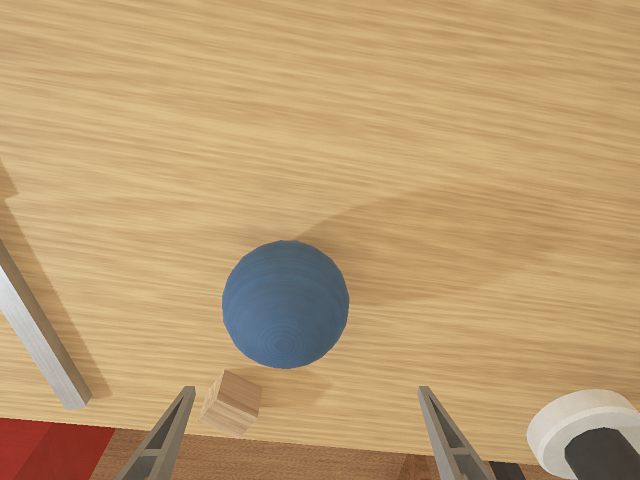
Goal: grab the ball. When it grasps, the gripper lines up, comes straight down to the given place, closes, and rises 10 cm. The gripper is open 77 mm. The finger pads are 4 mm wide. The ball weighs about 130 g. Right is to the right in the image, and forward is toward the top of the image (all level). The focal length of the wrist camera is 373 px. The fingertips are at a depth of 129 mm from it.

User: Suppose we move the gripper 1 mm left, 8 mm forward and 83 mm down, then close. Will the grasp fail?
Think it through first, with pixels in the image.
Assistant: Open fingertips: [234, 255] and [377, 256]
Their height above the table: 42 mm
Way in: clear.
The fingers overlap it by 11 mm from their tips.
They meet a corner or a slope.
That's too steep for friction to hold.
Answer: Yes
